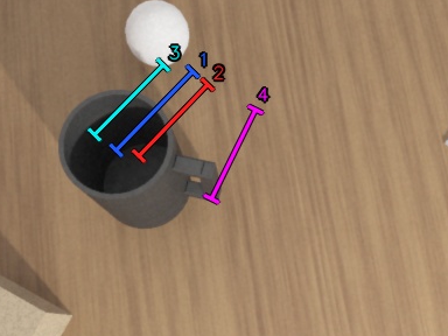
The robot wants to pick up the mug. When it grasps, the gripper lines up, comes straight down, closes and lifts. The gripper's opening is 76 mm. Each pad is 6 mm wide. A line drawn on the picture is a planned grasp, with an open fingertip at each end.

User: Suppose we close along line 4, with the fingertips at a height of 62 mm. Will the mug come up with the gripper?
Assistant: No.
